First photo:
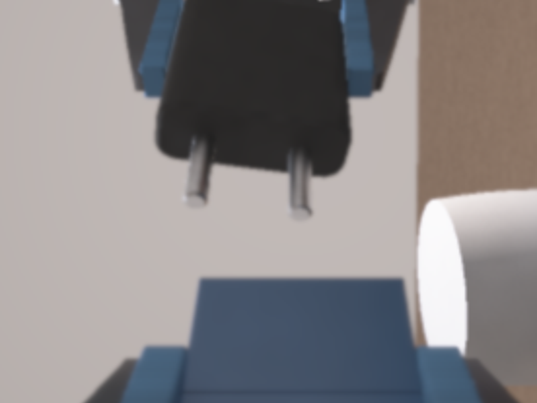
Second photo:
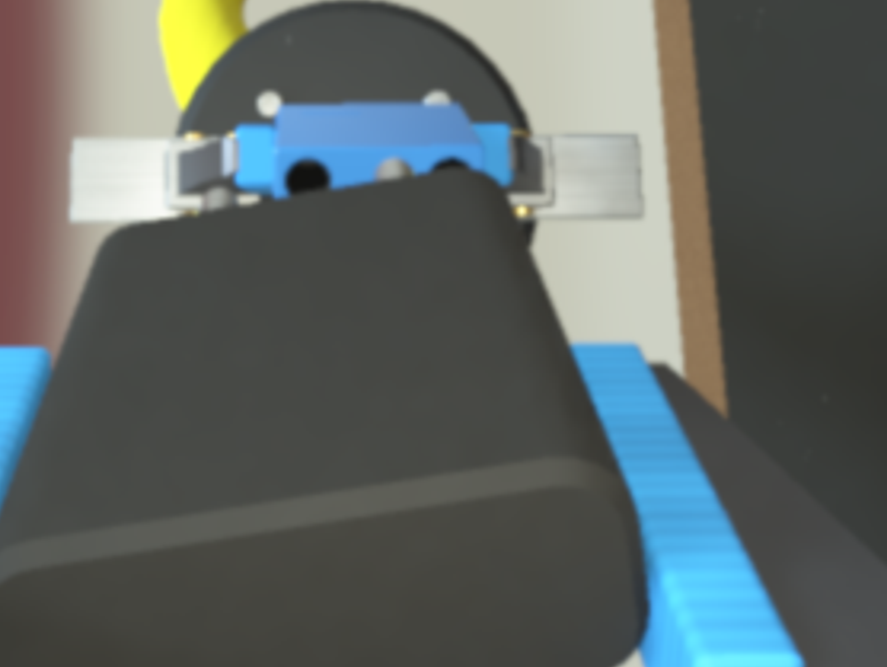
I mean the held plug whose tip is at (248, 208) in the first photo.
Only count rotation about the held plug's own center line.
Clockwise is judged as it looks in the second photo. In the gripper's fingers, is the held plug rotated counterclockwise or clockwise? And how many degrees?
Counterclockwise, 10°
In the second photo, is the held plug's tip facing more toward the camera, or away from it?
Away
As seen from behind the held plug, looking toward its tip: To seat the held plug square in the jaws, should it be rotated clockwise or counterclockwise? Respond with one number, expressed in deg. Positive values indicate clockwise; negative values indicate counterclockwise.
10
